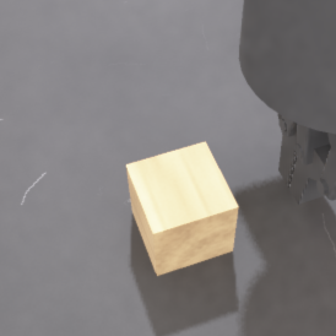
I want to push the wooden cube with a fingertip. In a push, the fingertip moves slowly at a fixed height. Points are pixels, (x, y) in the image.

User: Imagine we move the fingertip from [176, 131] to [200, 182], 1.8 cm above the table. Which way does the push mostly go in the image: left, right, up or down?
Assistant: down

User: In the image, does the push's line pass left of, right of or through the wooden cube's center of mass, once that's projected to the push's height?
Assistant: Right of it

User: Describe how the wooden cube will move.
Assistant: It slides, and turns clockwise by about 15° (seen from above).
